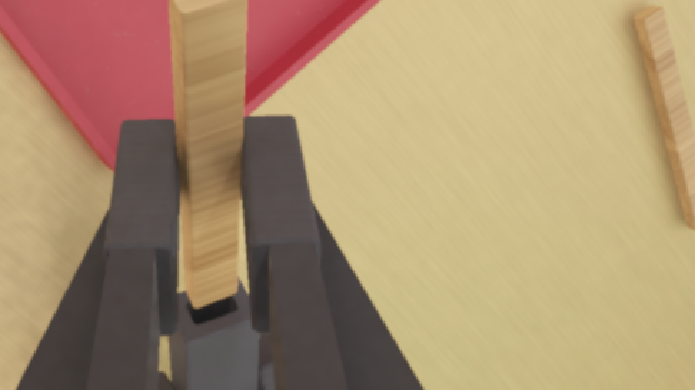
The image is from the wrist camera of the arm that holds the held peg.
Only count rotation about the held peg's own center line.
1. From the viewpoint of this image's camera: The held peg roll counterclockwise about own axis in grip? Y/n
yes
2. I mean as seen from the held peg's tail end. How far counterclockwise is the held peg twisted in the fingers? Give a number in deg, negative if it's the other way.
21
